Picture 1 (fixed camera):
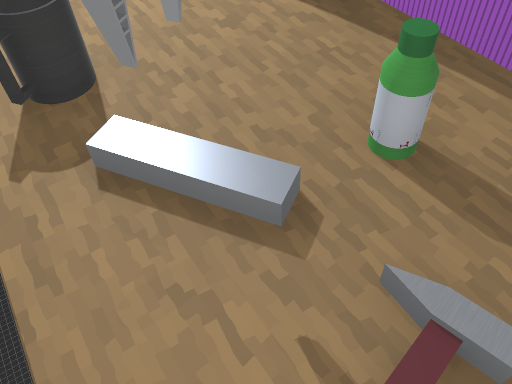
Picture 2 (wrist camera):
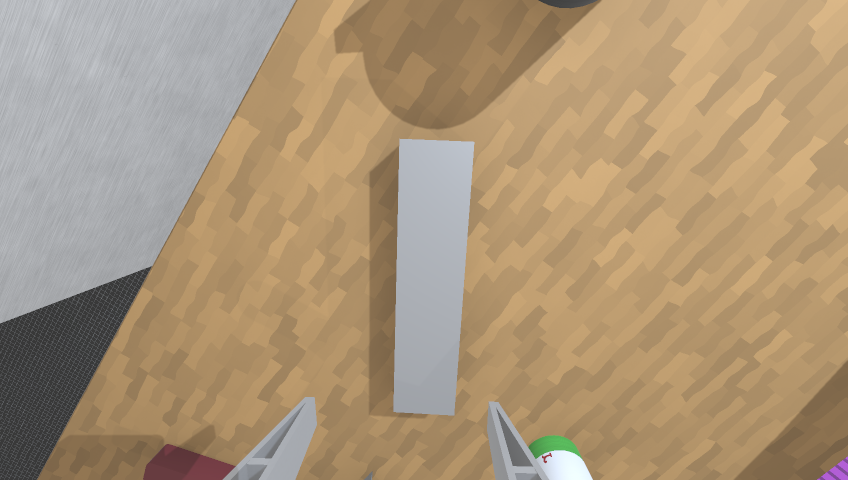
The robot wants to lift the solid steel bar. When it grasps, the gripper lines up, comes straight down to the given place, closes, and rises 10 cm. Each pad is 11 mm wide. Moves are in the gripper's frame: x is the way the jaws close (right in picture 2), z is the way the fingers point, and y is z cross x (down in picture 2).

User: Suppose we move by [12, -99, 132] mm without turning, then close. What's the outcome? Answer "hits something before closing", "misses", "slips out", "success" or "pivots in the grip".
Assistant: slips out

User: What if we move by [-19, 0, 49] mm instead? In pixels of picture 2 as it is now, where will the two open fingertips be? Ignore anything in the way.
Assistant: [311, 334] and [430, 337]

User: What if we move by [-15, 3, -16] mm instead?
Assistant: [245, 457] and [442, 463]
